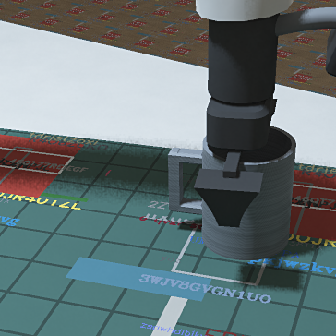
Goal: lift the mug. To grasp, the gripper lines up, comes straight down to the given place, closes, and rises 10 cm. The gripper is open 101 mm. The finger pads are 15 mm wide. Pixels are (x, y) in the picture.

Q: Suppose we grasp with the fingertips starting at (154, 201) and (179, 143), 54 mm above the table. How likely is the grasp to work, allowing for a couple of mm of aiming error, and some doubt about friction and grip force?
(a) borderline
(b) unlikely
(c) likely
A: c
